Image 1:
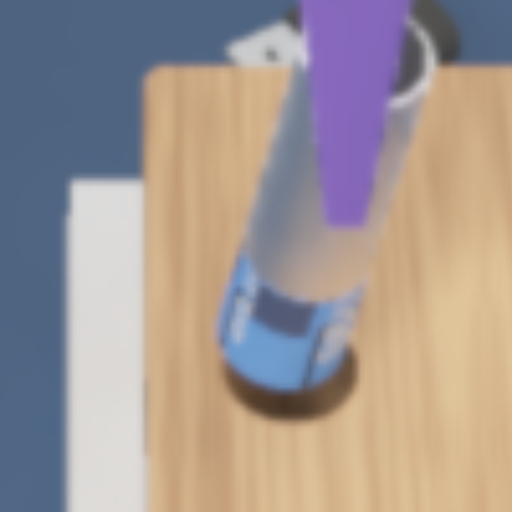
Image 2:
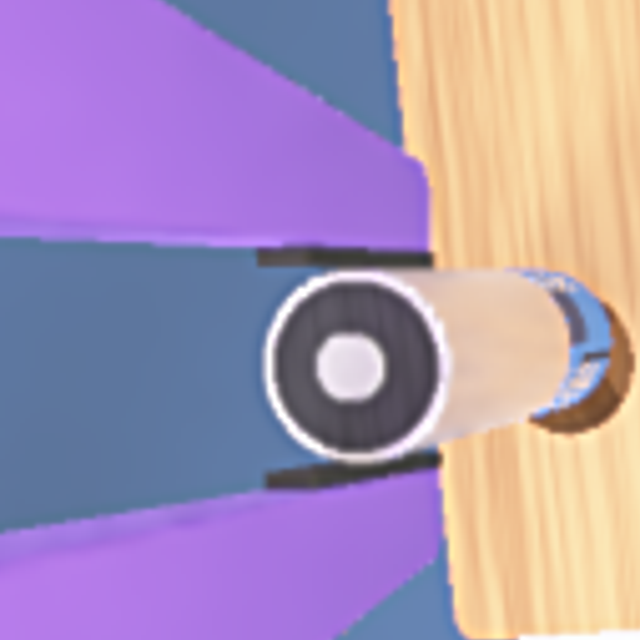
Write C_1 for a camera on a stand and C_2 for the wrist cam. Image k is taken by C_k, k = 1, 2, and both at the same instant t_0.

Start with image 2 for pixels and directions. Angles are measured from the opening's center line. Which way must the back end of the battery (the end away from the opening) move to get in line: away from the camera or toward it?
Away from the camera
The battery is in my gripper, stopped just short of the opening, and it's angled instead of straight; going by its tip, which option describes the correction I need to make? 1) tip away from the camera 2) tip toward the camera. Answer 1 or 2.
2
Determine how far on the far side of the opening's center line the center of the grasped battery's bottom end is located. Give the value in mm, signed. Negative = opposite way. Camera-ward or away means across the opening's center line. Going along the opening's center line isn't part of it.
+1.3
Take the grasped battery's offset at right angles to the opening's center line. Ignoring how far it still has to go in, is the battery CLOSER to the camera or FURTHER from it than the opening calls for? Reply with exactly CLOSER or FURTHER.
FURTHER
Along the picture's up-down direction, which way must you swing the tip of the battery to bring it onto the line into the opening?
Downward
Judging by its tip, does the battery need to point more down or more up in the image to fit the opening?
down
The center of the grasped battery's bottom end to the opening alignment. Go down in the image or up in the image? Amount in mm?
2.4 mm down
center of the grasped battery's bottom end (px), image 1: (280, 337)
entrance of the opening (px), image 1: (291, 369)
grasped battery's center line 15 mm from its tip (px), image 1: (305, 255)
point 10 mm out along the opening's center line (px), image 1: (293, 311)
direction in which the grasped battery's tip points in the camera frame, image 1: [-0.16, 0.68, 0.71]
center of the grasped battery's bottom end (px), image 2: (543, 340)
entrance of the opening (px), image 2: (566, 362)
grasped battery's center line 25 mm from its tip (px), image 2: (465, 351)
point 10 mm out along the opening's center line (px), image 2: (524, 365)
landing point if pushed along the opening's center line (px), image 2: (553, 340)
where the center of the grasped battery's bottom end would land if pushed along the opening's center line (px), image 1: (279, 351)
